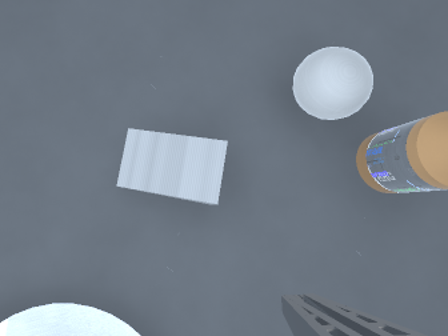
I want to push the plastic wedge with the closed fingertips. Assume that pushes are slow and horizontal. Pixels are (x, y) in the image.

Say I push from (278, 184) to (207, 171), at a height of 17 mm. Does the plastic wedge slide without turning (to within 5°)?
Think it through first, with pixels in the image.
In the image, it goes mostly left.
The center of mass is at (182, 167).
The push's line passes through the center of mass.
Pushing left, through the center of mass, slides it with almost no turn.
Answer: Yes.
